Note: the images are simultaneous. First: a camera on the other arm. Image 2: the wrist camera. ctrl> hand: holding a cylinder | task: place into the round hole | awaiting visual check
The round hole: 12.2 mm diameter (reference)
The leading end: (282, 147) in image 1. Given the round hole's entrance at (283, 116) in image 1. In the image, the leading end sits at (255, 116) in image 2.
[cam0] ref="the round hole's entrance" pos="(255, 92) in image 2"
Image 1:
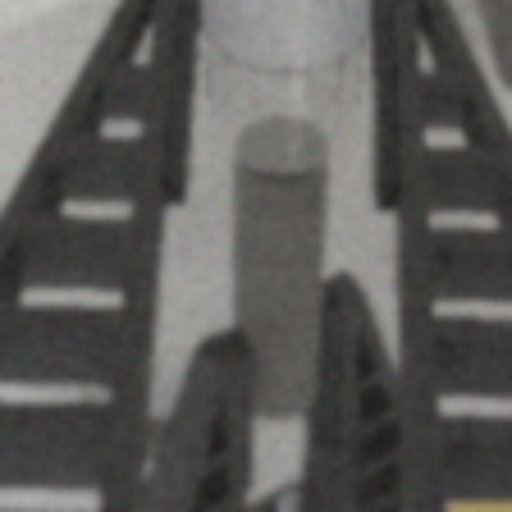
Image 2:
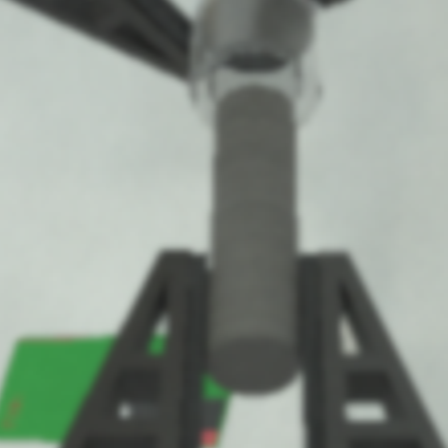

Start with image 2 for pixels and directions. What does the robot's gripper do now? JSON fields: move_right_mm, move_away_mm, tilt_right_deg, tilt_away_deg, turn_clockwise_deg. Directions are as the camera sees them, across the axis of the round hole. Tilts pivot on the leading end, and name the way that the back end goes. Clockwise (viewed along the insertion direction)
{"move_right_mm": 0.0, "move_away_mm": 0.0, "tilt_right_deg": 0, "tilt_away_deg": 0, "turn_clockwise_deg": 0}
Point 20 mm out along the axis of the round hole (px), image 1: (279, 243)
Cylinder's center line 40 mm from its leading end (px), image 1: (275, 377)
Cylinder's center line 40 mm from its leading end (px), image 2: (253, 355)
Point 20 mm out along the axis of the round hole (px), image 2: (254, 198)
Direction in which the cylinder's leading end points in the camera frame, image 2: [0.01, -0.75, 0.66]
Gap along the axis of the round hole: 4.7 mm
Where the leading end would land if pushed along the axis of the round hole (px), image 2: (255, 92)
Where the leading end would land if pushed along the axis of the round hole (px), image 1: (283, 116)
